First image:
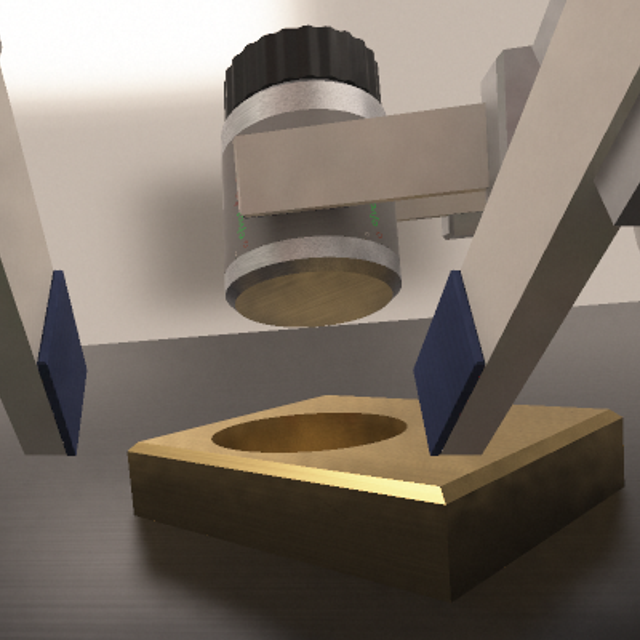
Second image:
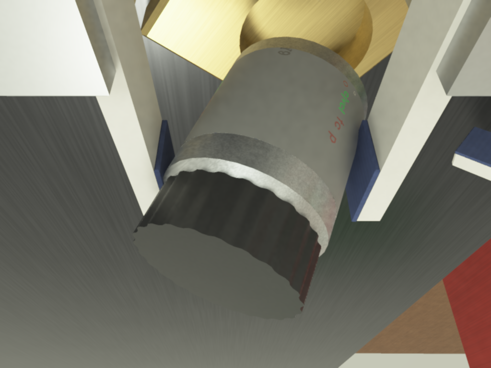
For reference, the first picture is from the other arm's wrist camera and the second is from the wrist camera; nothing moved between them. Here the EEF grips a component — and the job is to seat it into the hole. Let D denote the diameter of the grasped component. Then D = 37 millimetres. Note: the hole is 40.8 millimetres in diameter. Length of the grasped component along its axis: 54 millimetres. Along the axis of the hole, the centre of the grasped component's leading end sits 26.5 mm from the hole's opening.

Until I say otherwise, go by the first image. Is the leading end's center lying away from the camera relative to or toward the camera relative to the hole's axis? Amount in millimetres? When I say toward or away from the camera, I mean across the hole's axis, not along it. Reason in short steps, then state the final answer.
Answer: The first image: leading end at (312, 302), hole at (307, 430)
The second image: leading end at (297, 95), hole at (304, 43)
Let g be the gap along the axis, d the offset away from the first image's camera, and s the offset to the right in the first image
s ≈ 3.1 mm
In the first image it looks 26.9 mm out along the axis: 0.98 g + 0.19 d = 26.9
In the second image it looks -4.0 mm across the axis (right is positive): -0.98 d + 0.2 s = -4.0
Solving: g = 26.5 mm, d = 4.7 mm
So: away, 4.7 mm
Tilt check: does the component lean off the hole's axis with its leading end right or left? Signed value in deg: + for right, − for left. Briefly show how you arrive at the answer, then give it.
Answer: Leading end at (312, 302)
50 mm back along its center line: (300, 96)
If it were straight, that would be at (294, 55)
The difference has a component of 4.4 px right
At about 4.68 px/mm, that's 4.4 / 4.68 = 0.9 mm
Its tail end leans asin(0.9 / 50) = 1° that way, so its leading end points left
So: -1
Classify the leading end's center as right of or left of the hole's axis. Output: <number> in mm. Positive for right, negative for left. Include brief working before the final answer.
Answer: Leading end at (312, 302), hole at (307, 430)
Gap along the axis ≈ 26.5 mm
Pushed straight in, it lands at (321, 425)
Its miss has a component of 14.6 px right
Scale that way ≈ 4.73 px/mm
Offset = 14.6 / 4.73 = 3.1 mm
So: 3.1
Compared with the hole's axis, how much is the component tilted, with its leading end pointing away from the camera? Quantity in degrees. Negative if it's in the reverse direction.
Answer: -22
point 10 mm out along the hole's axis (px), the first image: (304, 383)
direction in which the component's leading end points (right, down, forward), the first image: [0.02, 0.97, -0.25]
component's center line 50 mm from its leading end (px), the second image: (223, 257)
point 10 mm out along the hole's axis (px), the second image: (308, 63)
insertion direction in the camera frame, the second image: [0.00, -0.82, 0.58]
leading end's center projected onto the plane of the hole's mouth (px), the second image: (290, 35)
